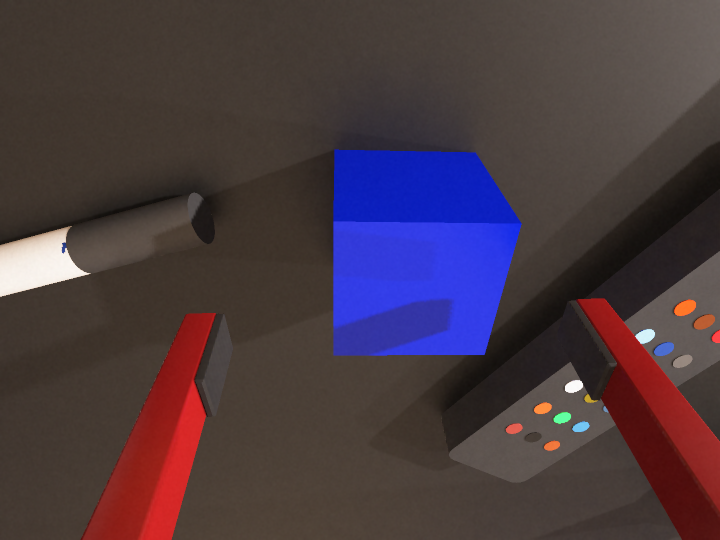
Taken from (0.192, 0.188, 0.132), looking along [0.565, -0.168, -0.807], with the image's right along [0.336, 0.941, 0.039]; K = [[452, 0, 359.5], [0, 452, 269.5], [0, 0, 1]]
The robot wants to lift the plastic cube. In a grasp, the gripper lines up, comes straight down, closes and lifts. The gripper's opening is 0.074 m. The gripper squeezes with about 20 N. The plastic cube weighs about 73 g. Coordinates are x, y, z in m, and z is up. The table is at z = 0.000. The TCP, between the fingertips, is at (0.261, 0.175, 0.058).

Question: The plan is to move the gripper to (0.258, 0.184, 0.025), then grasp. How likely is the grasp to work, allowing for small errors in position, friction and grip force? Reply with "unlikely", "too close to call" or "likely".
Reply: likely

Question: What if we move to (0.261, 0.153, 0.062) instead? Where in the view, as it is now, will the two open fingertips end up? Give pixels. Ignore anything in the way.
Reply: (137, 369) and (469, 356)

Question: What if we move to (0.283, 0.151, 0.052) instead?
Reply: (194, 395) and (467, 383)

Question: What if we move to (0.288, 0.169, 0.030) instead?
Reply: (274, 332) and (512, 323)

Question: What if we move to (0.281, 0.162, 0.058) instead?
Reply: (224, 400) and (516, 388)

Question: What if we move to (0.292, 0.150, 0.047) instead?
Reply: (211, 400) and (465, 389)

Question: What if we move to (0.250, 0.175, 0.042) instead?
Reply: (220, 251) and (529, 240)
